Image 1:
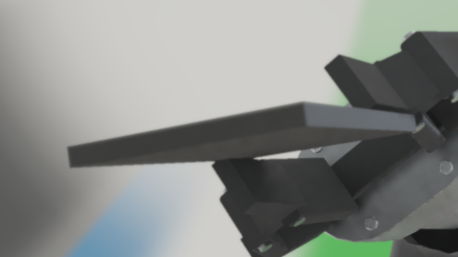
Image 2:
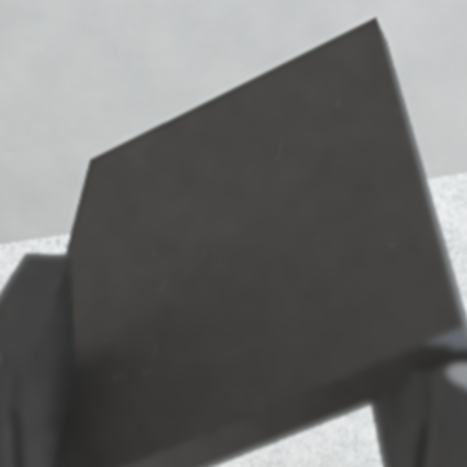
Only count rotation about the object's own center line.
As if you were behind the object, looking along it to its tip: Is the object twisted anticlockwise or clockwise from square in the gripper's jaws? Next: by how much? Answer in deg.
29.4° anticlockwise

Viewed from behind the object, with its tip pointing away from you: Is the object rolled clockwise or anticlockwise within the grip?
anticlockwise

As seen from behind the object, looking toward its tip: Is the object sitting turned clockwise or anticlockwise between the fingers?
anticlockwise

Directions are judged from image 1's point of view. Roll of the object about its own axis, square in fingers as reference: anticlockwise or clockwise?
clockwise

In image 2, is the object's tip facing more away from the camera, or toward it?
away
